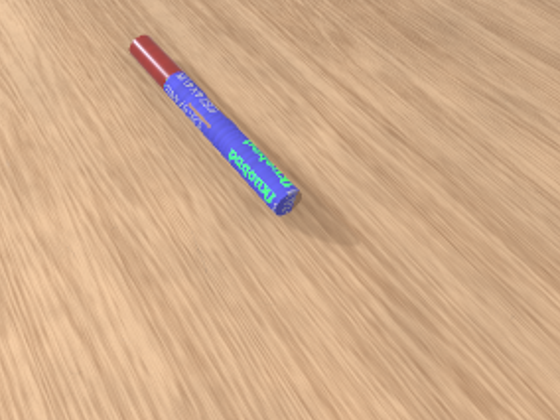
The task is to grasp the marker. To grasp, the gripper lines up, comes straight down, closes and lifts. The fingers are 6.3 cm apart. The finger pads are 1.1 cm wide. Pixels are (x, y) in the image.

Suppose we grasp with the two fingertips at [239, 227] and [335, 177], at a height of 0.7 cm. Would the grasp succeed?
Yes
